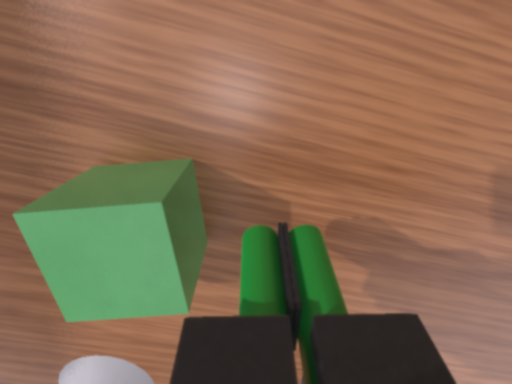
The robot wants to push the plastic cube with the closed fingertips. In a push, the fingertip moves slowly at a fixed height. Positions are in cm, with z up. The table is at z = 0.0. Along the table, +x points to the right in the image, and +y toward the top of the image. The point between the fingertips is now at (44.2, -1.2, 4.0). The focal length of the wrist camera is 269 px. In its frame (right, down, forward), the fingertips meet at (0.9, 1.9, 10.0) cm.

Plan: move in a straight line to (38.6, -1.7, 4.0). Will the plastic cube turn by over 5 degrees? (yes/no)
no

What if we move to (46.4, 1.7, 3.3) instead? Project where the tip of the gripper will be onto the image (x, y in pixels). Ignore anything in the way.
(341, 161)

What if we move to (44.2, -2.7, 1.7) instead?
(275, 241)

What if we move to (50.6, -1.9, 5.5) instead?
(474, 283)

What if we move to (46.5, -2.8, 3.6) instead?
(334, 268)

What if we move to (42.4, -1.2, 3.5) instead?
(232, 235)

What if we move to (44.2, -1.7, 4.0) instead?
(280, 254)

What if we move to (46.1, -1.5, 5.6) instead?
(343, 278)

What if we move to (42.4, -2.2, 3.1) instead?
(232, 250)
